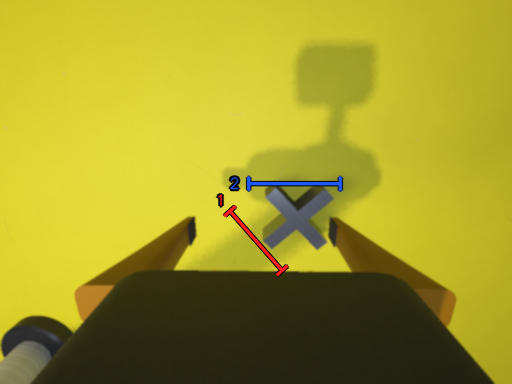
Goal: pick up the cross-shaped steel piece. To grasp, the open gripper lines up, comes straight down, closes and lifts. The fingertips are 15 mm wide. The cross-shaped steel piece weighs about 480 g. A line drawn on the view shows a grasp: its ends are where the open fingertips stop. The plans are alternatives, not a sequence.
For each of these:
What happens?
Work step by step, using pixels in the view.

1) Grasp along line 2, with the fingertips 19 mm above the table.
Open fingertips: (248, 183) and (340, 183)
Way in: clear.
The fingers overlap it by 11 mm from their tips.
They meet a corner or a slope.
That's too steep for friction to hold.
Answer: It slips out as the fingers close.

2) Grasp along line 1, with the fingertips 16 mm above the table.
Open fingertips: (229, 211) and (282, 270)
Way in: clear.
Between the pads: nothing. They close 3 mm to the side of it.
Answer: The fingers miss it, and close on air.
